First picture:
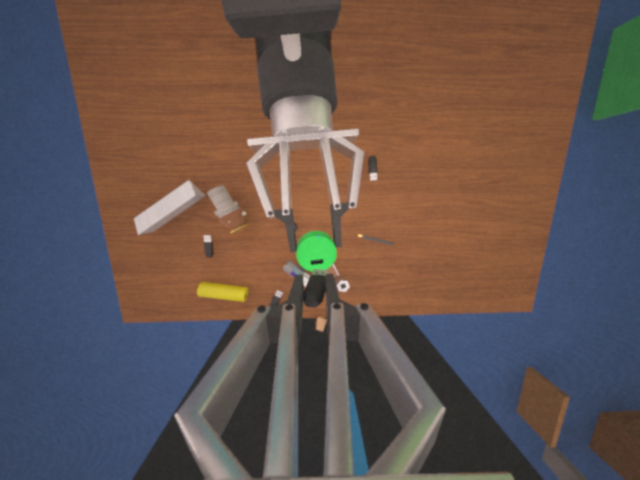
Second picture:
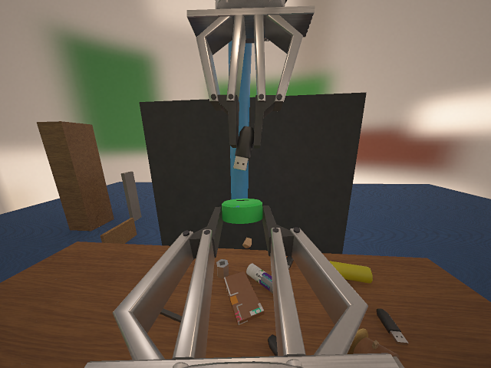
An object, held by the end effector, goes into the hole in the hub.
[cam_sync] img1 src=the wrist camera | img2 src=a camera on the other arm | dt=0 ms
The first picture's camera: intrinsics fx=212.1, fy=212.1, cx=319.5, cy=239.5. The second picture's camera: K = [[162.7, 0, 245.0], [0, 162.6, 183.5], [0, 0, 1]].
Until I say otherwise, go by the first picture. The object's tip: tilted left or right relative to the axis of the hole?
right
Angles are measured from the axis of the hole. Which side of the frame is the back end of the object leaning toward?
Left
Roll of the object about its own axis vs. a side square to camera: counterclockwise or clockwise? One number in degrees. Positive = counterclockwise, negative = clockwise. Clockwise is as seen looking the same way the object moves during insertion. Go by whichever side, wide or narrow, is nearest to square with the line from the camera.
15.6
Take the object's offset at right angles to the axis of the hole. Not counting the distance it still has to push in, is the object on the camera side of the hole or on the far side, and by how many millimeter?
On the camera side, 7.3 mm.
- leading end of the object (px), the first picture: (320, 271)
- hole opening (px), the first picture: (317, 261)
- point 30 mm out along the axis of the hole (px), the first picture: (319, 278)
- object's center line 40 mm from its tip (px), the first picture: (311, 303)
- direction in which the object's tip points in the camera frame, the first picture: [0.16, -0.39, 0.90]
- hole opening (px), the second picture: (242, 200)
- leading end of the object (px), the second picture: (239, 169)
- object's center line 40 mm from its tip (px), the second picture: (248, 128)
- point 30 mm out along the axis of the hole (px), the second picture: (241, 170)
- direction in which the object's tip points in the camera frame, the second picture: [-0.21, 0.98, 0.06]
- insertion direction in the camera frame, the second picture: [0.03, 1.00, 0.06]
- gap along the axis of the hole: 30.9 mm
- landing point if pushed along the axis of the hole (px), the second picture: (240, 201)
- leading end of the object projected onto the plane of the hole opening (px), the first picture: (318, 255)
